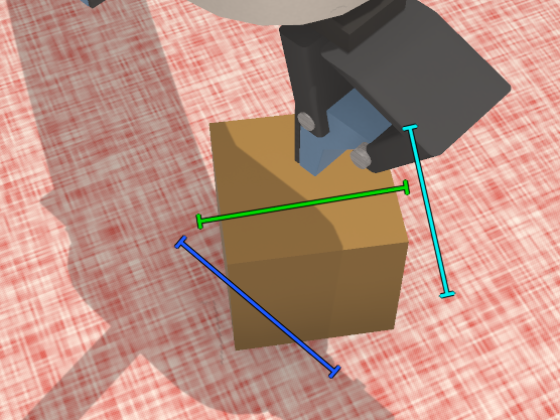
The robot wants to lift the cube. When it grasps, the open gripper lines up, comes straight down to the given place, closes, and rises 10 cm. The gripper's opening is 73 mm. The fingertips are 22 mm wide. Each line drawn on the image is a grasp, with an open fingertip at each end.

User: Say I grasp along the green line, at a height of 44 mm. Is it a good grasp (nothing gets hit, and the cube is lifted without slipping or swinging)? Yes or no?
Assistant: Yes
